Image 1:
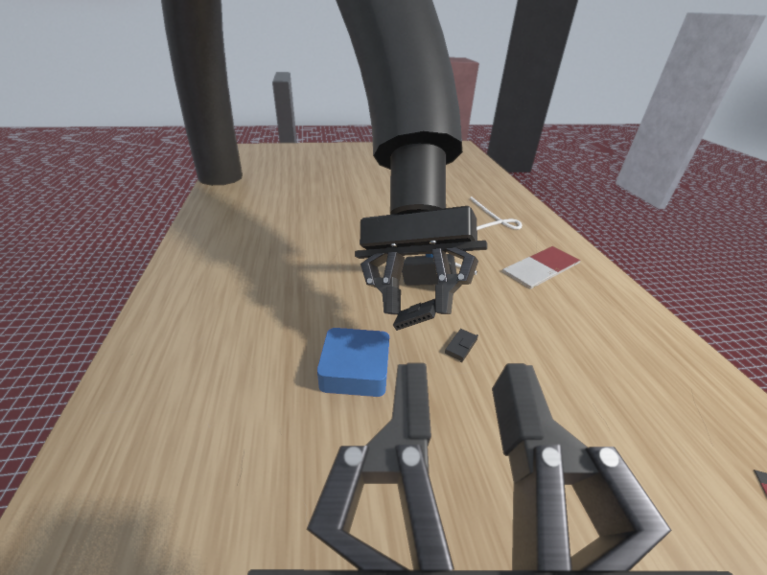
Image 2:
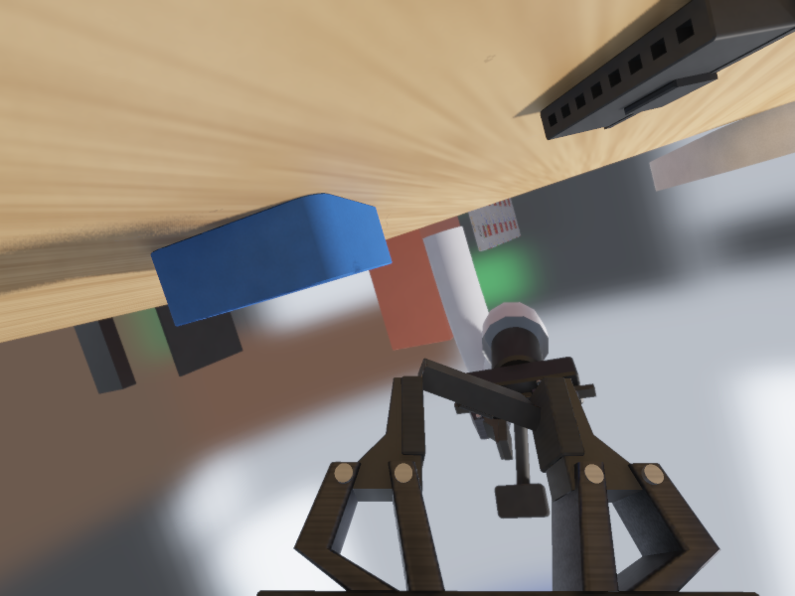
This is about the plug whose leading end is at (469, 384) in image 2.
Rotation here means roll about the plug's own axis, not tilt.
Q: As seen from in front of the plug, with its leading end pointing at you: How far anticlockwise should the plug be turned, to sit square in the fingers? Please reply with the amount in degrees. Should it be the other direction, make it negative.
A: -20

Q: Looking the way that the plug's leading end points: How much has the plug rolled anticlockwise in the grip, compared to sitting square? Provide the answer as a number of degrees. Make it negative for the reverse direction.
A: -20

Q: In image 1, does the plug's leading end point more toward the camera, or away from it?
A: toward

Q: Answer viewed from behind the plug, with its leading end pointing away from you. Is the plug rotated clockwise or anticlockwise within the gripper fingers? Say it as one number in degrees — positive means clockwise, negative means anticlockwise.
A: 20
